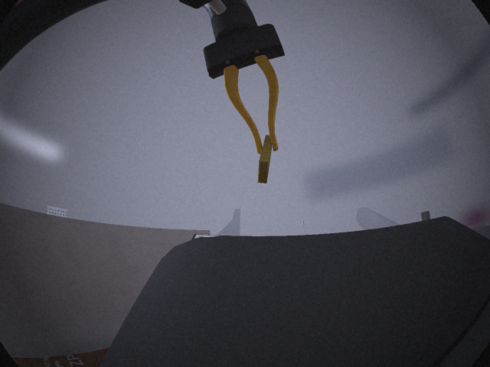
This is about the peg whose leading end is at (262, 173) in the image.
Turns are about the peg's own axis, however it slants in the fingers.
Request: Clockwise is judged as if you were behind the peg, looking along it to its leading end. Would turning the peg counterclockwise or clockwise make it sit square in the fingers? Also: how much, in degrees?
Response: clockwise, 19.8°
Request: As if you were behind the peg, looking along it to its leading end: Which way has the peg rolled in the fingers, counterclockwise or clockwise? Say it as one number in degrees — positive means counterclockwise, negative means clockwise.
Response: 19.8
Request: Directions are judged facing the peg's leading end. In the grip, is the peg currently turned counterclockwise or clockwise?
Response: clockwise
